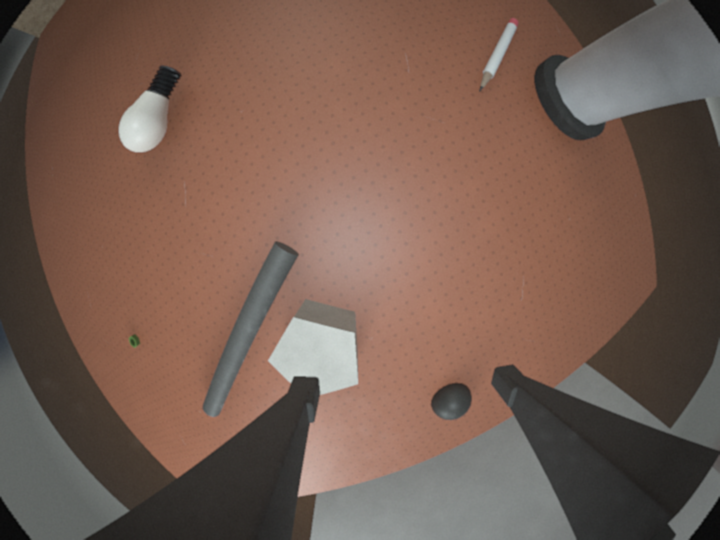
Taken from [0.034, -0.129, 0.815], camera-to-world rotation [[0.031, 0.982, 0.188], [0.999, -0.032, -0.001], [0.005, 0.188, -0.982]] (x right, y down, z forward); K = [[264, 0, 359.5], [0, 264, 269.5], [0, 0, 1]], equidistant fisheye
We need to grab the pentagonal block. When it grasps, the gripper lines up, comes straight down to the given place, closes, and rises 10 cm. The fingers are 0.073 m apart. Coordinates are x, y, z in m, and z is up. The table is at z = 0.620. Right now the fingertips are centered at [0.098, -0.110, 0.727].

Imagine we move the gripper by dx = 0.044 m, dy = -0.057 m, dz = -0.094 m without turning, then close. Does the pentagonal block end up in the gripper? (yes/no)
yes

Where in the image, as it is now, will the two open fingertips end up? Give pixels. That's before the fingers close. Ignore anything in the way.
[271, 360] and [361, 363]

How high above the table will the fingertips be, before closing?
0.014 m

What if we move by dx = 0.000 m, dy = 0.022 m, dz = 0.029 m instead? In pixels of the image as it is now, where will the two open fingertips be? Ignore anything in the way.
[381, 437] and [568, 402]

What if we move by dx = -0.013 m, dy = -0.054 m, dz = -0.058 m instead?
[246, 309] and [364, 310]

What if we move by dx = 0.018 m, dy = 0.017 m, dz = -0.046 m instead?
[361, 363] and [479, 356]

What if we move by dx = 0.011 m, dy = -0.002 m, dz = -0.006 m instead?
[320, 398] and [479, 389]
